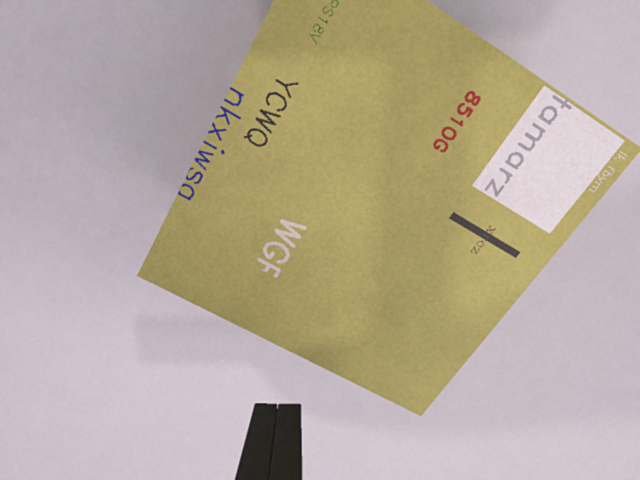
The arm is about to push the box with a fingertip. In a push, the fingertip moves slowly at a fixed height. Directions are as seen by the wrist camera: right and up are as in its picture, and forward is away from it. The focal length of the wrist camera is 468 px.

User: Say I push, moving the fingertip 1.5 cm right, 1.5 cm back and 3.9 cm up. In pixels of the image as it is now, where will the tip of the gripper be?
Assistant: [332, 291]

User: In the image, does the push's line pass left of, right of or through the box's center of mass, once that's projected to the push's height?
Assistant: Through it

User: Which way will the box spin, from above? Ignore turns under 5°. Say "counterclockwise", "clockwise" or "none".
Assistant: none
